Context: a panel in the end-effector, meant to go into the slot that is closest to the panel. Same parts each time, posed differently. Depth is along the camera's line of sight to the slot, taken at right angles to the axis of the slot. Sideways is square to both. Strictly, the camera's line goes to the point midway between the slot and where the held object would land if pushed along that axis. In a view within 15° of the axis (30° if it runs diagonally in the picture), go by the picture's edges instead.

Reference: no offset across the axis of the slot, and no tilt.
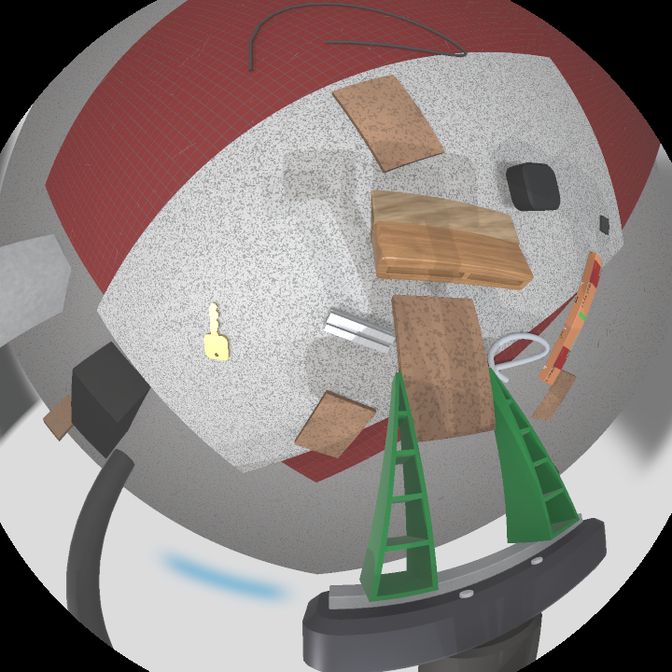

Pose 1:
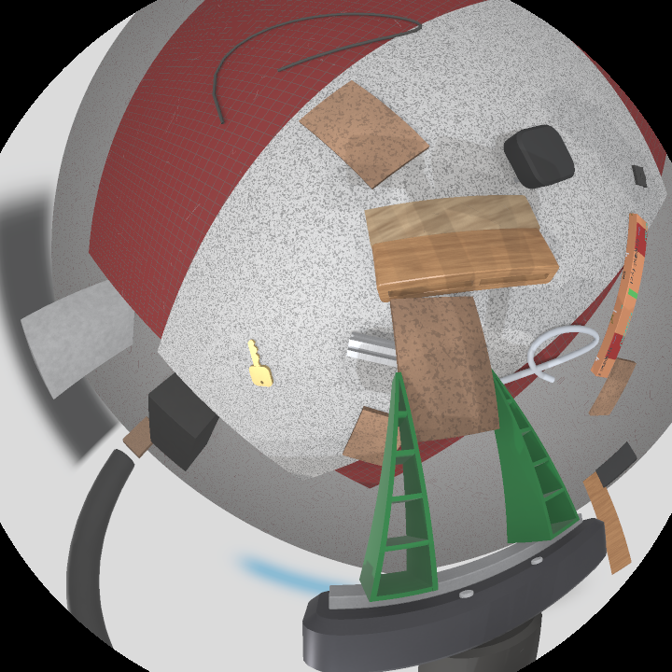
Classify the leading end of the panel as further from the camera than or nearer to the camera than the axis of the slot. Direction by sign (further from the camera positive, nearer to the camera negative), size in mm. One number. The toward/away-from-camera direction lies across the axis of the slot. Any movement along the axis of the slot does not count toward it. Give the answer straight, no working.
3.1
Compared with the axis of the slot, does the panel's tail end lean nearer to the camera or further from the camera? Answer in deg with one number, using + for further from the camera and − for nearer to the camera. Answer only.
-1
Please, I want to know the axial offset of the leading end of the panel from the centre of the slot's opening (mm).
6.1 mm
